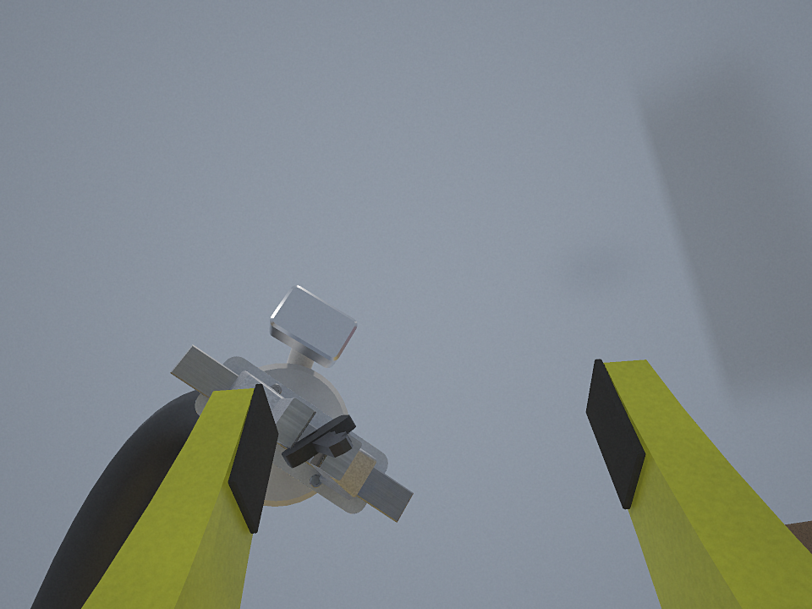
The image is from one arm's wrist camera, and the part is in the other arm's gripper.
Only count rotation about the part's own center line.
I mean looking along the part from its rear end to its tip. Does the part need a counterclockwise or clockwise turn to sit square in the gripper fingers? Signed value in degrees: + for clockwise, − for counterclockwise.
25
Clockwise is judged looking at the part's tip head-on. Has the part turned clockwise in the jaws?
Yes
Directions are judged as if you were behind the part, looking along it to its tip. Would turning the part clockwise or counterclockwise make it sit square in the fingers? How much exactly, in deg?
Clockwise, 25°
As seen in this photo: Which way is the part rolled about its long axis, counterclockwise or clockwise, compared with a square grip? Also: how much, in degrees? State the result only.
Clockwise, 25°
